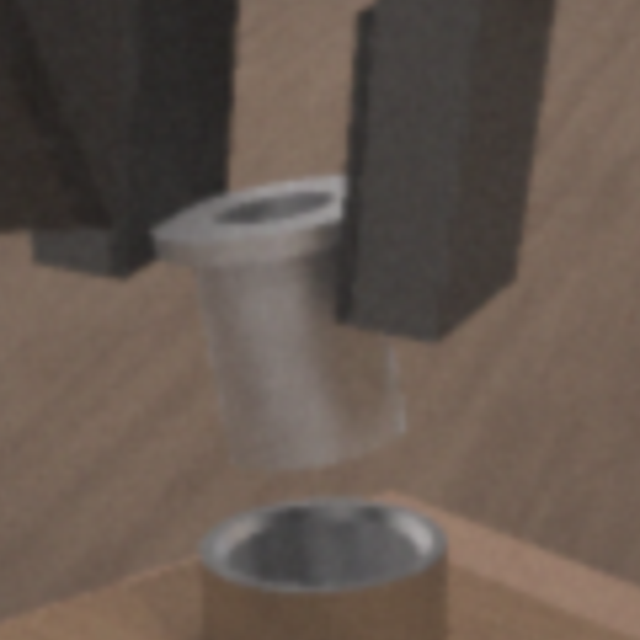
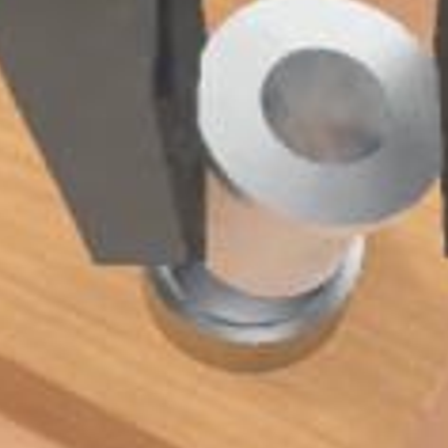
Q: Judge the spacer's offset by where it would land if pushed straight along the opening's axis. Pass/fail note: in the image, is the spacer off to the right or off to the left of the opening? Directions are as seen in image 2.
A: Off to the right
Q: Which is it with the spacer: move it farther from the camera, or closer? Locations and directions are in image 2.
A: Move it farther from the camera, 1.7 mm.
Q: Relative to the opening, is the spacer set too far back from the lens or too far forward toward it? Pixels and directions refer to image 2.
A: Too far forward toward the lens, 1.7 mm.
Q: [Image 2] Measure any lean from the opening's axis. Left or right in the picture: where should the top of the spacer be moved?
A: Left
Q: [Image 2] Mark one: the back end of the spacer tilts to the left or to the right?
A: right
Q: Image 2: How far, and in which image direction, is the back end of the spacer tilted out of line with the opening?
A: 9° to the right
